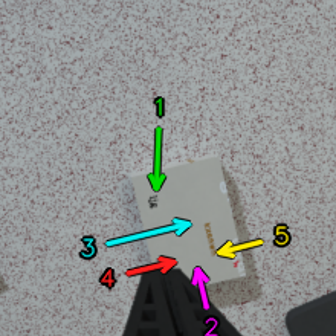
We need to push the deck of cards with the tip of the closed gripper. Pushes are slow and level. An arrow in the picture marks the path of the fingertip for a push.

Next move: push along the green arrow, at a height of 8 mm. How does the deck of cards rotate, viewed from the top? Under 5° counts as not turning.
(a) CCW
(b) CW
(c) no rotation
a

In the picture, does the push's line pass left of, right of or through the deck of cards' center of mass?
Left of it

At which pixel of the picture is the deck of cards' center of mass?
[187, 223]

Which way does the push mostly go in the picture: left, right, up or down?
down

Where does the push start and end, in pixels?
From [158, 129] to [156, 188]
